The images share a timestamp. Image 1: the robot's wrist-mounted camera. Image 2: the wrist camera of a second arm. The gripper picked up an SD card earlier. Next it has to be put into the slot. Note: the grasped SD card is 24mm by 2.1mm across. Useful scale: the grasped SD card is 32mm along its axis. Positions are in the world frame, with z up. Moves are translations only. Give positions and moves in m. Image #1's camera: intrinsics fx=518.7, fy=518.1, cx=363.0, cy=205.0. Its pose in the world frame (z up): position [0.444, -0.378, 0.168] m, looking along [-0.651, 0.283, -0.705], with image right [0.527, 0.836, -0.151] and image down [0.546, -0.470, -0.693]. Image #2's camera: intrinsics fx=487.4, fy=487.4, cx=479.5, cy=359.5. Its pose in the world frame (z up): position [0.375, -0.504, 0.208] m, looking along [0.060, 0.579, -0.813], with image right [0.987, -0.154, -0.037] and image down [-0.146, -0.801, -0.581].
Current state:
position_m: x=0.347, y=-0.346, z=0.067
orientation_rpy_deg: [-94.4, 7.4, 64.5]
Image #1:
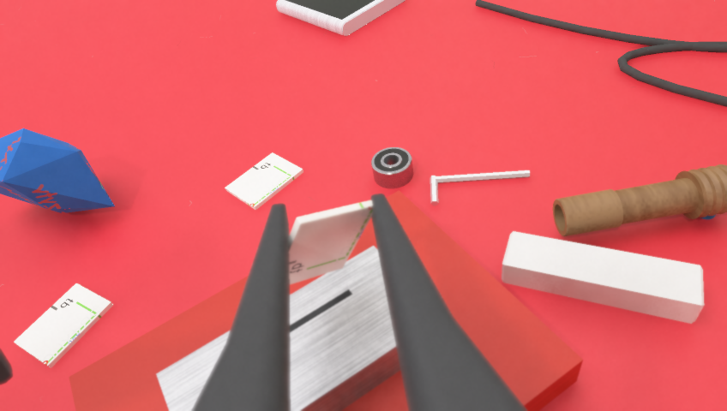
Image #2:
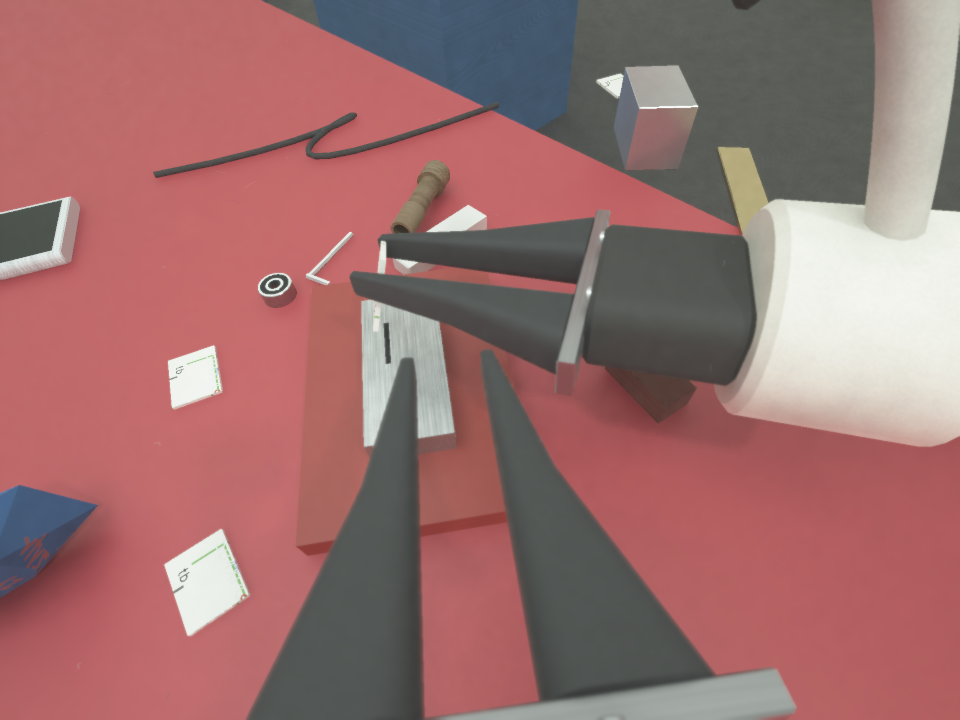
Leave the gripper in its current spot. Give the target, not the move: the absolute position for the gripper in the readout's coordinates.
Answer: x=0.347, y=-0.346, z=0.067
